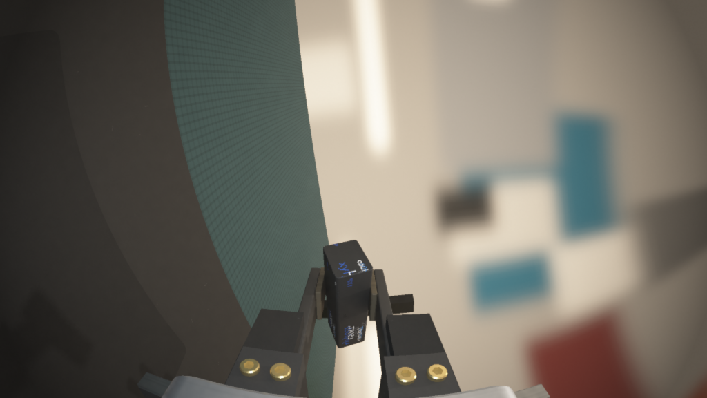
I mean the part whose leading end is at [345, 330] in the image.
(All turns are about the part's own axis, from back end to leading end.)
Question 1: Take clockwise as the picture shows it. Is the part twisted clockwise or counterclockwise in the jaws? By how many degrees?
counterclockwise, 20.6°
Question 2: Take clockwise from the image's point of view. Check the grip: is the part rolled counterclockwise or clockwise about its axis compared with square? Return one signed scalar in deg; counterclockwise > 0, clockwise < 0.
+20.6
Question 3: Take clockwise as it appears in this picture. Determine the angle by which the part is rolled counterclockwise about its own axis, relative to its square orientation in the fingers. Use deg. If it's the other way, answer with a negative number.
+20.6
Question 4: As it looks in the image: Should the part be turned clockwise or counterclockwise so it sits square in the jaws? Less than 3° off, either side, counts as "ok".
clockwise
